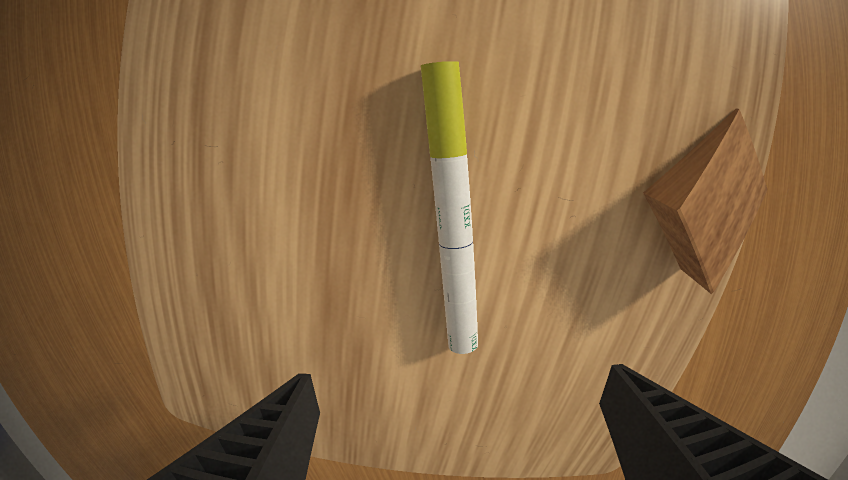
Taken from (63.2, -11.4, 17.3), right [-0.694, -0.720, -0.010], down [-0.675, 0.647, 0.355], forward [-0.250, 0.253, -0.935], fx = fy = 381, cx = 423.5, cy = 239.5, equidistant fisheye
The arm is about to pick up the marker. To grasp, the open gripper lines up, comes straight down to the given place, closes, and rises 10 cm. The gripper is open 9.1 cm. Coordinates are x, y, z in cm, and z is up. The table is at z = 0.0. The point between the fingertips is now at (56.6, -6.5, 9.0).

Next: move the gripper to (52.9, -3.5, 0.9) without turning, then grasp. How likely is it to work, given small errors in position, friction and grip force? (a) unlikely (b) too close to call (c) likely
b

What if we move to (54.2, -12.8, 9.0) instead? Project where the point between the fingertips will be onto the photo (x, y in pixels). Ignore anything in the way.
(669, 314)

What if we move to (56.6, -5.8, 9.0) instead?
(445, 409)
